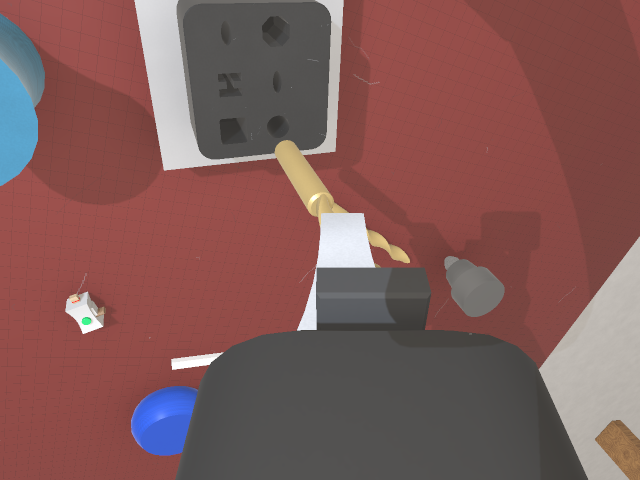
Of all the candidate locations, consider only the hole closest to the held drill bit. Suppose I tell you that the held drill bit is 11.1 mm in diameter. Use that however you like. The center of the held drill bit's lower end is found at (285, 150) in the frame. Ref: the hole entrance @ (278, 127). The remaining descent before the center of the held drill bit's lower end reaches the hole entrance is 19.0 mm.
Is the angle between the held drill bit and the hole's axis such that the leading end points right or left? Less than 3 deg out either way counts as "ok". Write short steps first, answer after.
Leading end at (285, 150)
50 mm back along its center line: (318, 200)
If it were straight, that would be at (318, 200)
The difference has a component of 0.0 px left
At about 2.4 px/mm, that's 0.0 / 2.4 = 0.0 mm
Its rear end leans asin(0.0 / 50) = 0° that way
Answer: ok
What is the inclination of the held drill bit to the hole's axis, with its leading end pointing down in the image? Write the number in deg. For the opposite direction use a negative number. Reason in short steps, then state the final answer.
Leading end at (285, 150)
50 mm back along its center line: (318, 200)
If it were straight, that would be at (318, 200)
The difference has a component of 0.0 px down in the image
At about 2.16 px/mm, that's 0.0 / 2.16 = 0.0 mm
Its rear end leans asin(0.0 / 50) = 0° that way
Answer: 0
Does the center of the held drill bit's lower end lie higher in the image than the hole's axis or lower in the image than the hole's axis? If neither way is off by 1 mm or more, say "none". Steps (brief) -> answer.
Leading end at (285, 150), hole at (278, 127)
Gap along the axis ≈ 19.0 mm
Pushed straight in, it lands at (275, 135)
Its miss has a component of 7.8 px down in the image
Scale that way ≈ 1.87 px/mm
Offset = 7.8 / 1.87 = 4.2 mm
Answer: Lower
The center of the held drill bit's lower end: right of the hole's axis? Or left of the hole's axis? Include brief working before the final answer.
Leading end at (285, 150), hole at (278, 127)
Gap along the axis ≈ 19.0 mm
Pushed straight in, it lands at (275, 135)
Its miss has a component of 3.1 px left
Scale that way ≈ 1.93 px/mm
Offset = 3.1 / 1.93 = 1.6 mm
Answer: Left
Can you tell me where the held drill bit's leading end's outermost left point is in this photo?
(276, 151)
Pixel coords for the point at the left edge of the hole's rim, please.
(266, 128)
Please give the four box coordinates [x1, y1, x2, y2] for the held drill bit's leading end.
[276, 141, 294, 158]
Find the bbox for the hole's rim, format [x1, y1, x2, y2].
[266, 115, 289, 138]
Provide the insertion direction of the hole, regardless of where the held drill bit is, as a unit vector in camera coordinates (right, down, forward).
[-0.33, -0.56, 0.76]
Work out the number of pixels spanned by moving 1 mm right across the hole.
1.9
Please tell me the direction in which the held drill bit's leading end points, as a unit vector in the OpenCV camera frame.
[-0.33, -0.56, 0.76]
